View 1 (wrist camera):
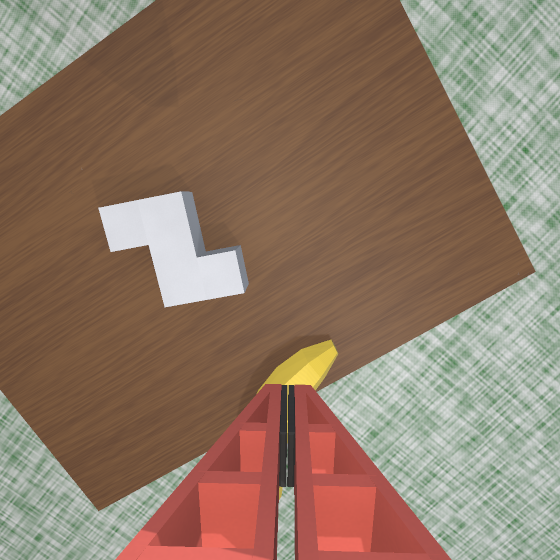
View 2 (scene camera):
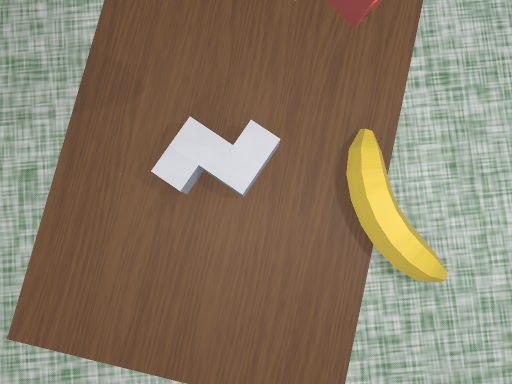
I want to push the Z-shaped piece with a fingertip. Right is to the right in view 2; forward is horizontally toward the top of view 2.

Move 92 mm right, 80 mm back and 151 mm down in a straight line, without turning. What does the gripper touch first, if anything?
Nothing
